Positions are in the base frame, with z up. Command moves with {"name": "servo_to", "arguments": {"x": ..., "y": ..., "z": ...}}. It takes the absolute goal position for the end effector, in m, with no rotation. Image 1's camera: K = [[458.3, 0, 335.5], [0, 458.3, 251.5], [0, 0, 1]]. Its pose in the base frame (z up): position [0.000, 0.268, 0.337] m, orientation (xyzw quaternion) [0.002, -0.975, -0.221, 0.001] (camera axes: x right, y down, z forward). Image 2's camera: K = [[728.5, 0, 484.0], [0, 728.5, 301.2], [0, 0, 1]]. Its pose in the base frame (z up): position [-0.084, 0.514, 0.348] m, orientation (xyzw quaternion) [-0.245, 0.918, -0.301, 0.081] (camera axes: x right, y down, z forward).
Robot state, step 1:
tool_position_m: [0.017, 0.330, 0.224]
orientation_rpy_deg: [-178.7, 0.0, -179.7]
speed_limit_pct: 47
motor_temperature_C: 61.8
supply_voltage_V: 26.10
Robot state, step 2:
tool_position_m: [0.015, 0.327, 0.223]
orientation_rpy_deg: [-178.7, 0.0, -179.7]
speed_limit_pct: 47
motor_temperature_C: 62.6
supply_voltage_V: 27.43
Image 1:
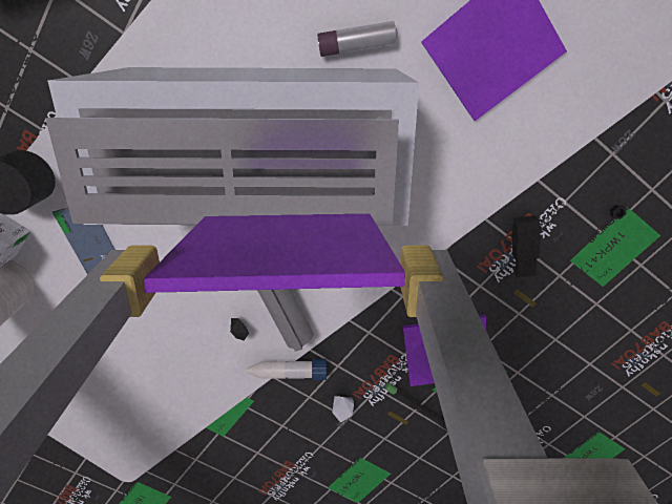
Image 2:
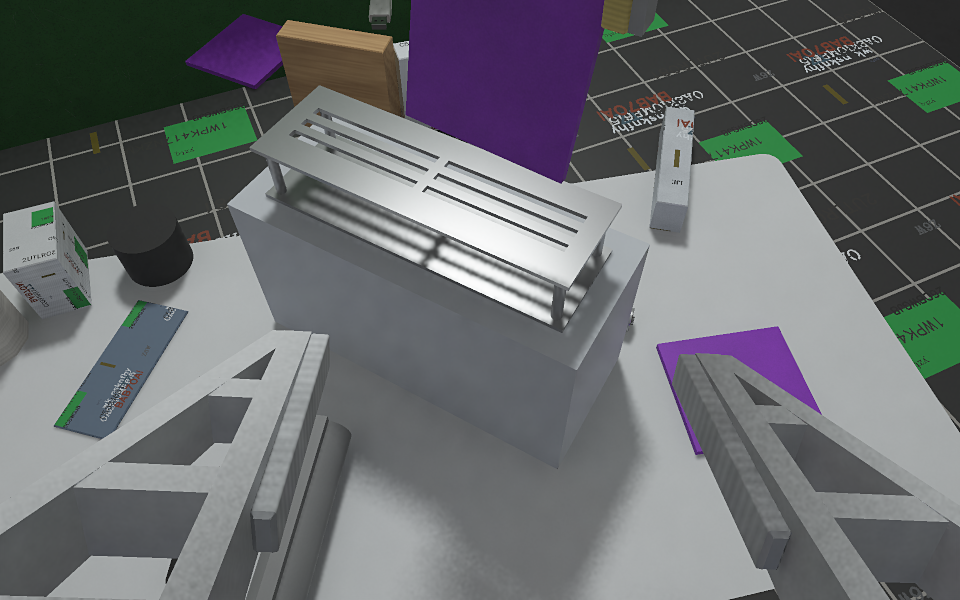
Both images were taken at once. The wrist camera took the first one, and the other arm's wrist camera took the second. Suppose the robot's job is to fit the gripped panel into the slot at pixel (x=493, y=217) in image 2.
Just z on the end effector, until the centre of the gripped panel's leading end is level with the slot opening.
{"name": "servo_to", "arguments": {"x": 0.015, "y": 0.327, "z": 0.187}}
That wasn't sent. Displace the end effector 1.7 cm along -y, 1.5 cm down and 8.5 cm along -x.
{"name": "servo_to", "arguments": {"x": -0.070, "y": 0.310, "z": 0.208}}
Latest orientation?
[-178.7, 0.0, -179.7]
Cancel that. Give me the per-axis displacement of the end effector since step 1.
[-0.002, -0.003, -0.001]
